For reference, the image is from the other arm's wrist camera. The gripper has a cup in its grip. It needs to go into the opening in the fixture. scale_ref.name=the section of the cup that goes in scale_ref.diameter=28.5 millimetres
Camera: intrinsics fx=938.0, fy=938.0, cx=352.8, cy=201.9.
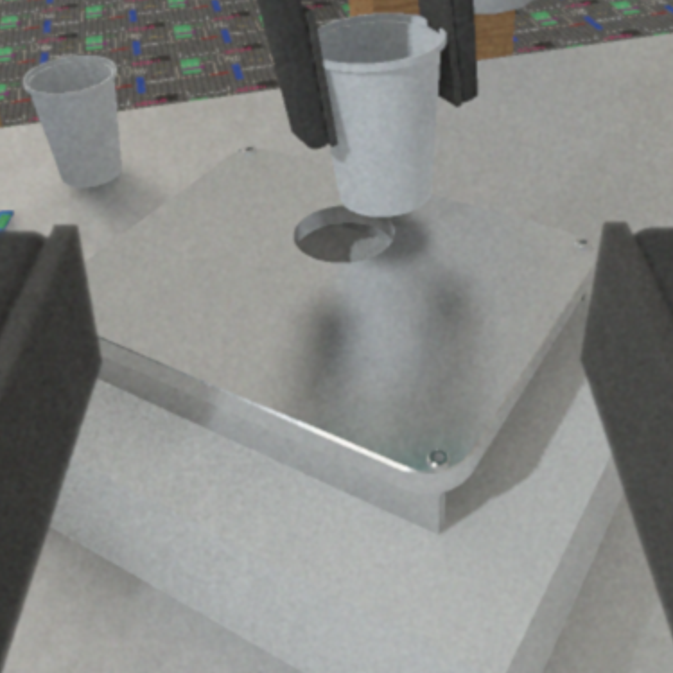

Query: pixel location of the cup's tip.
(385, 192)
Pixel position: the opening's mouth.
(343, 232)
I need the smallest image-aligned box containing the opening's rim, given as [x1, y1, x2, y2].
[293, 205, 394, 262]
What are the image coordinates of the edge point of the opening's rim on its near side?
(344, 263)
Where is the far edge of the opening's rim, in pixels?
(343, 205)
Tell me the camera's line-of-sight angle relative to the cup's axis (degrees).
60.2°
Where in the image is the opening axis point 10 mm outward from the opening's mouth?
(342, 205)
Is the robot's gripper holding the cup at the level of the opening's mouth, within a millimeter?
No
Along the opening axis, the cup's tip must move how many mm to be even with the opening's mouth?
8.5 mm
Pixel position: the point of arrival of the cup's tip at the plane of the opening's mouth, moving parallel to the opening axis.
(386, 215)
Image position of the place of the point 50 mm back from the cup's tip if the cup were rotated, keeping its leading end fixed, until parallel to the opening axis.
(381, 41)
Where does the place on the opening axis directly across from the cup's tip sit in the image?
(342, 209)
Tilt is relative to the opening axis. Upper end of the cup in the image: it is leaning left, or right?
left
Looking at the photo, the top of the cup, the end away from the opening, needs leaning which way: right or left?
right
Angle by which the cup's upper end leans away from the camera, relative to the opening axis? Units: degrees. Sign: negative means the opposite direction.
2.5
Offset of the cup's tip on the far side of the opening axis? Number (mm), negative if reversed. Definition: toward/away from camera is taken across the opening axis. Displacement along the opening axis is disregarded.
8.7
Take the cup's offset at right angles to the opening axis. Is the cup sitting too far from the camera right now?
Yes
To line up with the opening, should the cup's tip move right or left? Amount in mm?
Left, 13.5 mm
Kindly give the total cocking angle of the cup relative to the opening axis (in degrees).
3.5°
